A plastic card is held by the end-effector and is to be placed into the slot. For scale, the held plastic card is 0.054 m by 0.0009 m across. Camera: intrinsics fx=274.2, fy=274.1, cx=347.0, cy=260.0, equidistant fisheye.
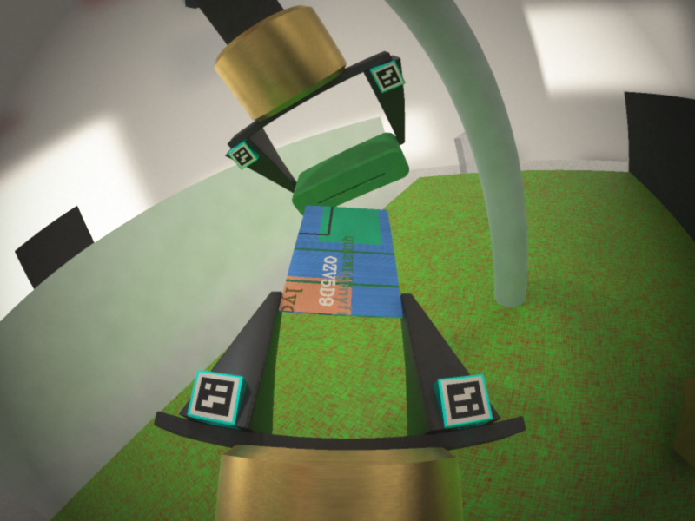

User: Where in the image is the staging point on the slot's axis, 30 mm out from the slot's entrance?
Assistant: (351, 213)

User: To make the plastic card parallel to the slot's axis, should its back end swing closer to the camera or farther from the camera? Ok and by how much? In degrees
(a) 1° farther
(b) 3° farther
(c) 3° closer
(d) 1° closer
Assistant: b

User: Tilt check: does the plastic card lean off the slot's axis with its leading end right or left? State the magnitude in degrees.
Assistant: 2° right

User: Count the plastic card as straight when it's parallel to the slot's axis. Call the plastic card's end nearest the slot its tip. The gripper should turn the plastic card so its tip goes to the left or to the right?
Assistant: So the tip goes to the left.

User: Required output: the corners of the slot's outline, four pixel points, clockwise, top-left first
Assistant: (319, 202), (383, 173), (384, 175), (320, 203)

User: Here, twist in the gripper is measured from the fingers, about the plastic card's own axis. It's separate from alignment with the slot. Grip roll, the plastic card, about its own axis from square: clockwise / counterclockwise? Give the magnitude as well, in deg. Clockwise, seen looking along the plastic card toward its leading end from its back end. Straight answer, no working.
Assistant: 1° clockwise

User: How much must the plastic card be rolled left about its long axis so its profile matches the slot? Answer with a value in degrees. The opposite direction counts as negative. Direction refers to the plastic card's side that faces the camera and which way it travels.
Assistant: 31

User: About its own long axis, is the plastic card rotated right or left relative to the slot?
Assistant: right

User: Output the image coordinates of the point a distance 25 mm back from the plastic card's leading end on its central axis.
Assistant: (345, 230)

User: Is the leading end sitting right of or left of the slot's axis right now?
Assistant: left

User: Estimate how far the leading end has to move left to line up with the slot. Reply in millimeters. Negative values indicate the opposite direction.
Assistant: -2.8

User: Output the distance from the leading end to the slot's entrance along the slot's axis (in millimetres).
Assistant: 22.5

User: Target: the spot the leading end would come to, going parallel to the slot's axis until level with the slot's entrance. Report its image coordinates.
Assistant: (346, 190)

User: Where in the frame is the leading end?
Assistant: (346, 207)

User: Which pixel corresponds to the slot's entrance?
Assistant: (350, 188)
